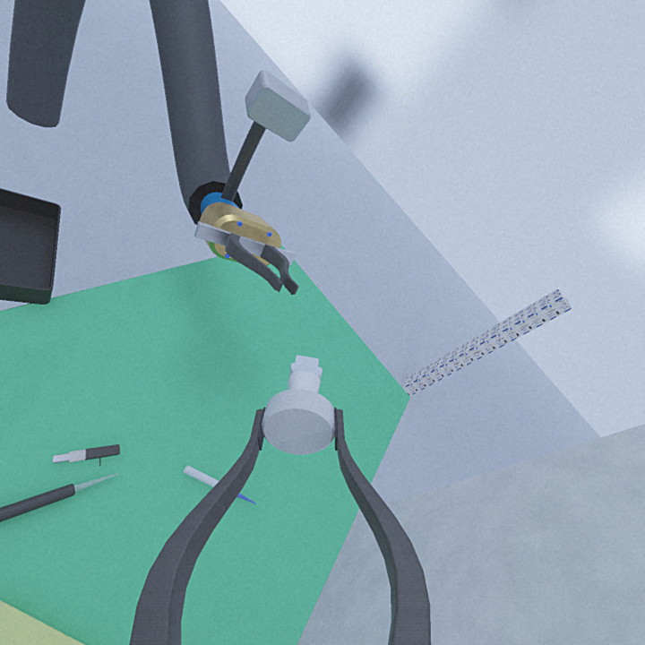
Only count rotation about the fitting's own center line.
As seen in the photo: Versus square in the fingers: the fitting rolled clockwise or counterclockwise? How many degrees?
clockwise, 11°
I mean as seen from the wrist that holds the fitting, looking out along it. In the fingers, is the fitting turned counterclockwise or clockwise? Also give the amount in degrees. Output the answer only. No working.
clockwise, 11°
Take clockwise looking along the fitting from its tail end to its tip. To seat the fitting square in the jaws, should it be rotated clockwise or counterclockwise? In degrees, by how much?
counterclockwise, 11°
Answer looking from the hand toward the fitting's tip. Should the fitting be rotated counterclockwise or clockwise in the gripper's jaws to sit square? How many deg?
counterclockwise, 11°
